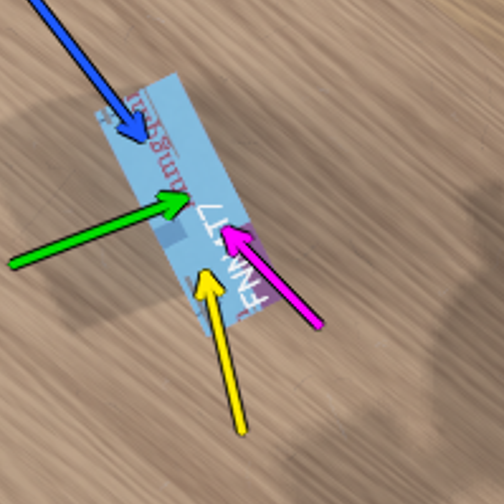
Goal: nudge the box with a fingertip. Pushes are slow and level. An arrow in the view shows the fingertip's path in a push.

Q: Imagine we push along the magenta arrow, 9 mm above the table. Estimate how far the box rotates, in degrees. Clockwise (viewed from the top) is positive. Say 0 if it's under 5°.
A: 0
